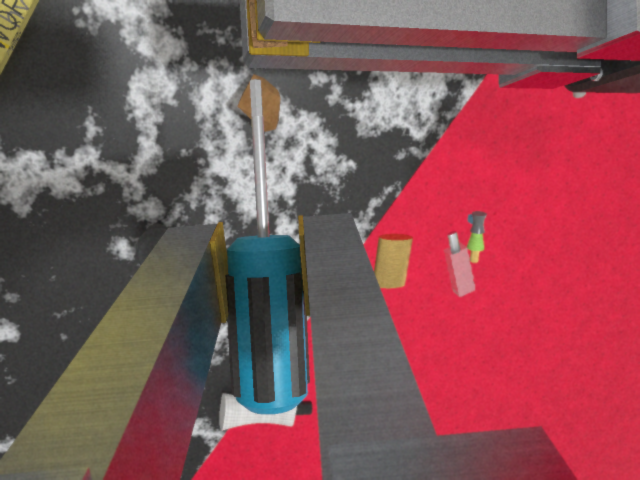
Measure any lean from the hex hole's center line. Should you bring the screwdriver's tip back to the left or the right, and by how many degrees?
The left, 1.9°
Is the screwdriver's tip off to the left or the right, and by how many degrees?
The right, 1.9°
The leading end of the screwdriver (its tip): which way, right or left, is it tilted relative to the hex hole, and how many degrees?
Right, 1.9°
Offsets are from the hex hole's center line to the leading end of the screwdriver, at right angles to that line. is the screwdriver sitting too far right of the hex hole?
no
